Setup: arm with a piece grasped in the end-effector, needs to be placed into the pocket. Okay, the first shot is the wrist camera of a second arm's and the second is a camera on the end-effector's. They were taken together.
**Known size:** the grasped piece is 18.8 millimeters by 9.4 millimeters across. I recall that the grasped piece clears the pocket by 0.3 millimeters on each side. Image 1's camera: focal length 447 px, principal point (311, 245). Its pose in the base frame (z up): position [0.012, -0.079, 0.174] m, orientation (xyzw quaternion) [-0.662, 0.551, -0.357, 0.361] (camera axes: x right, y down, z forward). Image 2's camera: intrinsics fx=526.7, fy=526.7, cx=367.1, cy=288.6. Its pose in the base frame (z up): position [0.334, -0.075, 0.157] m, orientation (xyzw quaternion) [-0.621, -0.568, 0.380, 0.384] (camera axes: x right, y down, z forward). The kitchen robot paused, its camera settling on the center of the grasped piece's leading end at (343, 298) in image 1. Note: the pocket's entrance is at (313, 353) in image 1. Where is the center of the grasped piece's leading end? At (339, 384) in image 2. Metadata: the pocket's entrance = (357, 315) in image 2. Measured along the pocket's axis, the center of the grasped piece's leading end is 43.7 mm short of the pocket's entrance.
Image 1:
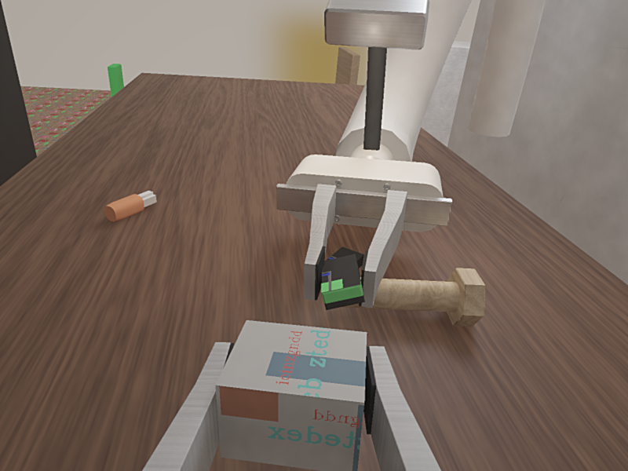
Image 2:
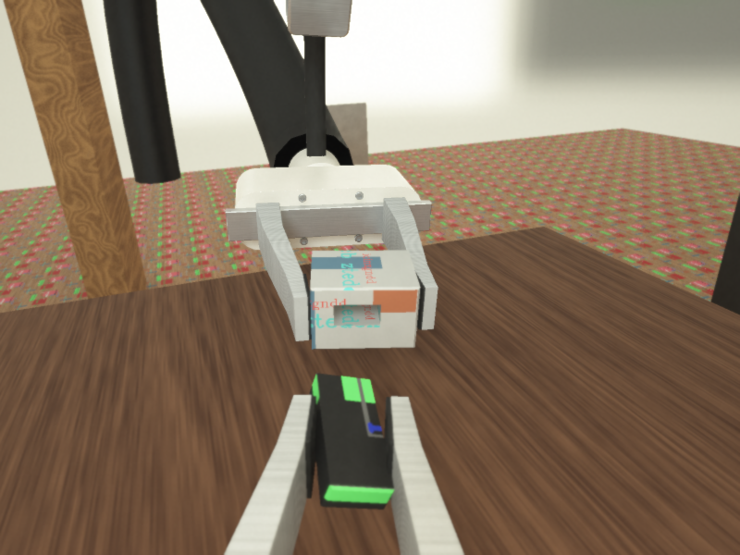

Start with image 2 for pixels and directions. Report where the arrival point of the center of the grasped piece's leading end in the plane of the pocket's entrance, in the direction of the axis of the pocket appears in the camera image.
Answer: (337, 316)
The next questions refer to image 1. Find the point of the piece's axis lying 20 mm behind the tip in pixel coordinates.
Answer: (341, 281)
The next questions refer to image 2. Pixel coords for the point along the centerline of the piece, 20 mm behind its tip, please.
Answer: (347, 430)
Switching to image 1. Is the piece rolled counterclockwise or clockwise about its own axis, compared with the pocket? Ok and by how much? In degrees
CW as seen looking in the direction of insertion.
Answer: 16.2° clockwise
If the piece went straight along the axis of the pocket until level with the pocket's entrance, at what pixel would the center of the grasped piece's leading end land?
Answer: (335, 356)
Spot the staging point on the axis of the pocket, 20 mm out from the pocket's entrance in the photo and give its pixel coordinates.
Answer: (319, 324)
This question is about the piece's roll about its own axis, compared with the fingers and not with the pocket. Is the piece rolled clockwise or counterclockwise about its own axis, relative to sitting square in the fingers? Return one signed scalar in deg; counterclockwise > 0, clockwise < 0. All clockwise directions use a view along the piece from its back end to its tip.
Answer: -16.9
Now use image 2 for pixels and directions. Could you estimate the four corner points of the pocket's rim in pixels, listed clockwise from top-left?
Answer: (333, 305), (381, 304), (380, 325), (333, 325)
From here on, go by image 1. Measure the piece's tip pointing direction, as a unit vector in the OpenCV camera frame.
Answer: [-0.03, 0.31, -0.95]
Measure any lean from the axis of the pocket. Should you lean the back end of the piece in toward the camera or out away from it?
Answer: toward
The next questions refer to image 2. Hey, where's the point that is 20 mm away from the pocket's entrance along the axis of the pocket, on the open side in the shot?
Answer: (359, 343)
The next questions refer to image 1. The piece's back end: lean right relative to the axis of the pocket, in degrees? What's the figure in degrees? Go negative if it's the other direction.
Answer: -4.9
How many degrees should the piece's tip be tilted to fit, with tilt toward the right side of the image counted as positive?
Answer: -4.9°
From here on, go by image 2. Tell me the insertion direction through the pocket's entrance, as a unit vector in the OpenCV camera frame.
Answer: [-0.07, -0.49, 0.87]
